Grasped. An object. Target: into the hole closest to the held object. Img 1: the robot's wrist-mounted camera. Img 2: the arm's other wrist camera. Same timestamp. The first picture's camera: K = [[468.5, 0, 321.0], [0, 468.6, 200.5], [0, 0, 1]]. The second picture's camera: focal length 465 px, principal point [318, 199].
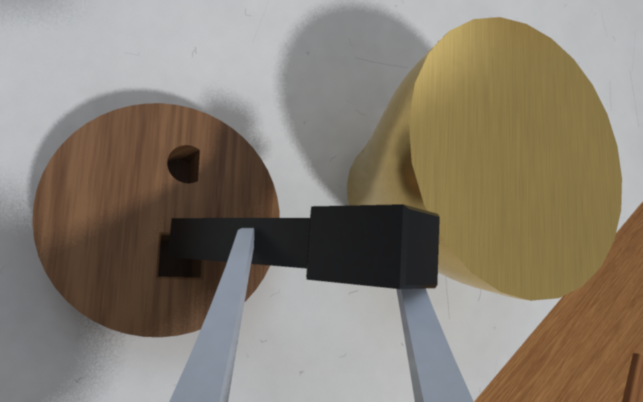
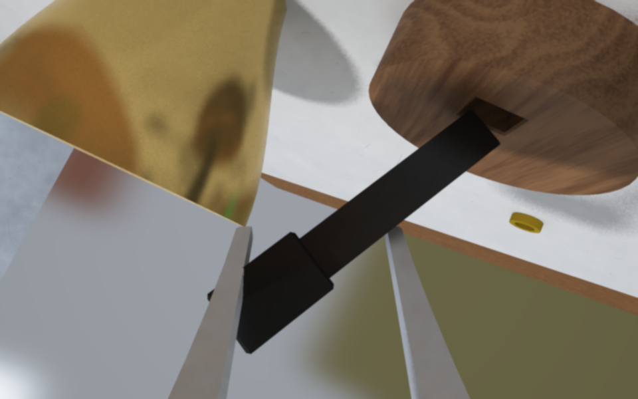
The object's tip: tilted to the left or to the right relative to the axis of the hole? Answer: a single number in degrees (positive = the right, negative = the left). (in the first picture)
-28

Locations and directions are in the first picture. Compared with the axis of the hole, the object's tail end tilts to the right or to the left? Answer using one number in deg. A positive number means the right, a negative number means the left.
28

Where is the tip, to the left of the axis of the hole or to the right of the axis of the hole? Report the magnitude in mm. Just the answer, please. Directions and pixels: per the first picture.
Right, 0.3 mm

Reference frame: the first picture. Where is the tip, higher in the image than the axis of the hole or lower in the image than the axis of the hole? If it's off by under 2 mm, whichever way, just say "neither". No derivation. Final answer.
Higher

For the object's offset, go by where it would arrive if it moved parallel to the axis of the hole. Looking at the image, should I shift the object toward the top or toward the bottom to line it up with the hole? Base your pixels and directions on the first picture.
Shift it toward the bottom of the image.

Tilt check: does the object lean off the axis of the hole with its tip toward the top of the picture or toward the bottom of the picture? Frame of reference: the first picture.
Up

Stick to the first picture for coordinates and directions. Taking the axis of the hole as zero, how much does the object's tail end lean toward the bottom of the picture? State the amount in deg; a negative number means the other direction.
5

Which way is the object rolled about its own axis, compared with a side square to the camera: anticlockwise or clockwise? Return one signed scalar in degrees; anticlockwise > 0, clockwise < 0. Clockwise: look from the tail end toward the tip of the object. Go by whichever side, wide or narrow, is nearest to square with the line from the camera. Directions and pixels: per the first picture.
-2
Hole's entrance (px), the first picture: [181, 256]
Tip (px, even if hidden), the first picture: [184, 238]
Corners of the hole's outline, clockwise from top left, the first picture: [161, 234], [203, 236], [201, 277], [158, 276]
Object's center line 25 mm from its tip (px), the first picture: [228, 240]
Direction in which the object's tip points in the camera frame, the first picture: [-0.79, 0.02, 0.61]
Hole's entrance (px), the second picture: [490, 117]
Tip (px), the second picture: [478, 132]
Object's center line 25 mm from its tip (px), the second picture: [420, 177]
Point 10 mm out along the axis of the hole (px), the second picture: [478, 145]
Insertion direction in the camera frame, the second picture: [0.42, -0.90, 0.13]
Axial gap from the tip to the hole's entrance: 3.6 mm
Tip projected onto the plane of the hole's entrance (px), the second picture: [482, 123]
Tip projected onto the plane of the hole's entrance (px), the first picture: [183, 239]

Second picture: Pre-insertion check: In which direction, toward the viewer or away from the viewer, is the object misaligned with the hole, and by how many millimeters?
Away from the viewer, 6.3 mm

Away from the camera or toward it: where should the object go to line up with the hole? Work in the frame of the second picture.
Toward it
